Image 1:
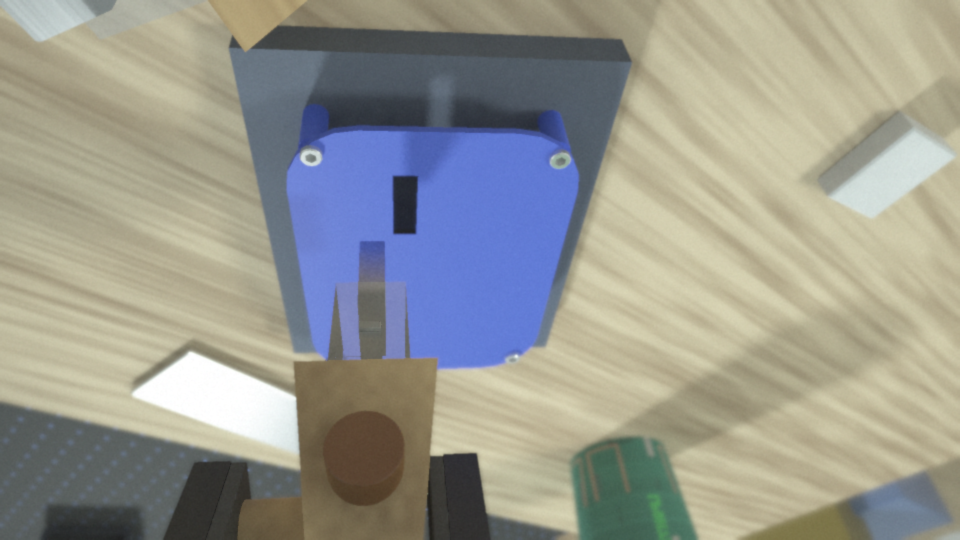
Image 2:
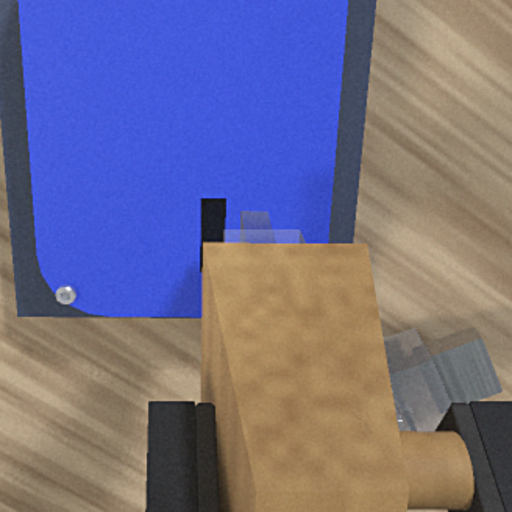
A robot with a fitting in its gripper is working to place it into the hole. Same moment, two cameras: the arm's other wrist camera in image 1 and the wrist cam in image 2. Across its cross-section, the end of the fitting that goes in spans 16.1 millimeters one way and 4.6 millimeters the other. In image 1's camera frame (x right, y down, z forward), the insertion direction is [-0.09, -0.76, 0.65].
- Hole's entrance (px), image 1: (405, 206)
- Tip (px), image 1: (373, 268)
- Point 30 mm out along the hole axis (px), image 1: (408, 326)
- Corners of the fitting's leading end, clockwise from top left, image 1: (360, 241), (384, 241), (385, 292), (363, 292)
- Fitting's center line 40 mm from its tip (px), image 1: (370, 464)
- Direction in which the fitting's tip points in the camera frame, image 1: [-0.09, -0.76, 0.65]
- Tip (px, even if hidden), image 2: (251, 250)
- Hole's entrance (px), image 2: (212, 236)
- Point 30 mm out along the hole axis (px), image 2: (221, 326)
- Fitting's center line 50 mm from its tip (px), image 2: (297, 478)
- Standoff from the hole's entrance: 13 mm
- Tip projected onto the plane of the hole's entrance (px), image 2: (245, 217)
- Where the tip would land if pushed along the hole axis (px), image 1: (374, 220)

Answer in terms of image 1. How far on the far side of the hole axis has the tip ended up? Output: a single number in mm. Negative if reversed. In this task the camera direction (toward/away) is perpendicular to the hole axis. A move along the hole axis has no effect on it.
4

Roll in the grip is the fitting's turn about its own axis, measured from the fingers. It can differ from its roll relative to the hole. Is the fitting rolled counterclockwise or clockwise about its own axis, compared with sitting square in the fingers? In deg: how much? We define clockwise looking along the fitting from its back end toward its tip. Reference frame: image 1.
0°

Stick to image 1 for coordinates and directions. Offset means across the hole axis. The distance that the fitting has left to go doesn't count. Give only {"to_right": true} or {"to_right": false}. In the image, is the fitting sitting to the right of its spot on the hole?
{"to_right": false}

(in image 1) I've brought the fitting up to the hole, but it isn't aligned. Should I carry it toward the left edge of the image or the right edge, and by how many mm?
The right edge, 6 mm

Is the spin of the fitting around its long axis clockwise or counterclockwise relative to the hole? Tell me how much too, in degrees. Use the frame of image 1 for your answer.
0°

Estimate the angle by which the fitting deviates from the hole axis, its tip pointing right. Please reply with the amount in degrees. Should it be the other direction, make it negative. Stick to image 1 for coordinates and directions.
0
